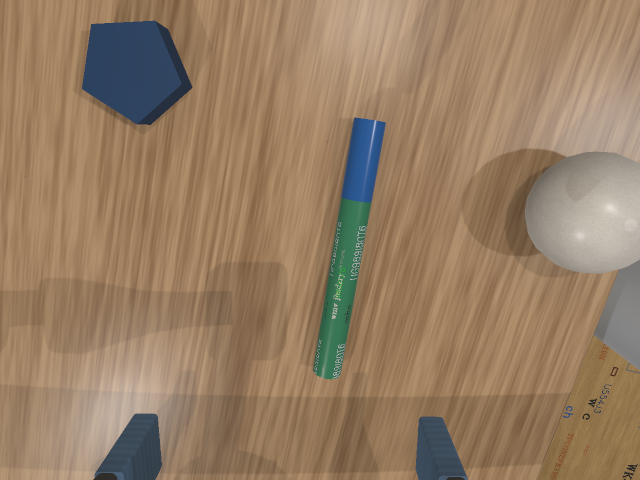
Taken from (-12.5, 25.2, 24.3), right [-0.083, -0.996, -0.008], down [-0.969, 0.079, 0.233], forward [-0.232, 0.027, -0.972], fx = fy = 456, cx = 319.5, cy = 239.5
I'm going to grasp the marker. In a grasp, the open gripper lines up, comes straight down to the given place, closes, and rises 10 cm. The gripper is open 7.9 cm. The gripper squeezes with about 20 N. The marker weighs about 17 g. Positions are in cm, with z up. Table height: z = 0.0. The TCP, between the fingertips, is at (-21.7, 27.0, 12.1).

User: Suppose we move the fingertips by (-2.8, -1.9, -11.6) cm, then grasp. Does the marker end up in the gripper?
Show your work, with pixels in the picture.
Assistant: Open fingertips: (272, 346) and (411, 348)
Their height above the table: 0.5 cm
Way in: clear.
The fingers overlap it by 1.1 cm from their tips.
Width at the pads: 1.6 cm
Once gripped, the pads press on it head-on.
Weight: about 17 g
Center of mass: (347, 253), 5.6 cm horizontally from the middle of where it's gripped
The pads can hold that.
Answer: Yes.
